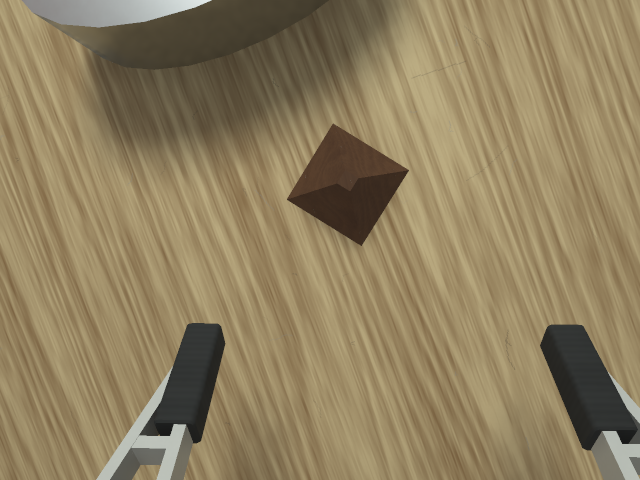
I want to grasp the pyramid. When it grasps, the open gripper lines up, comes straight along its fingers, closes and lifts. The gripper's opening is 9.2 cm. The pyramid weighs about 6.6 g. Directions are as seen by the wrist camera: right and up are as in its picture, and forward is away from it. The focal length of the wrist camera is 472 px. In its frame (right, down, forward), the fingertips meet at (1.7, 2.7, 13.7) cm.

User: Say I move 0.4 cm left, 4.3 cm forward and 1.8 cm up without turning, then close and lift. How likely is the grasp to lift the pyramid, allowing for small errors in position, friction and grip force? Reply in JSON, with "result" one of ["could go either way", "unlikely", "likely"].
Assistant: {"result": "unlikely"}

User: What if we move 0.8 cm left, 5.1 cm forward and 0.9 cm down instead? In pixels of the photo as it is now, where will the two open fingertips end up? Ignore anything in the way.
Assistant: (229, 330) and (460, 332)

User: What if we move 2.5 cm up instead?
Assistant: (224, 250) and (543, 249)

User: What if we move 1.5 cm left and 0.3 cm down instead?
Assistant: (171, 344) and (488, 346)
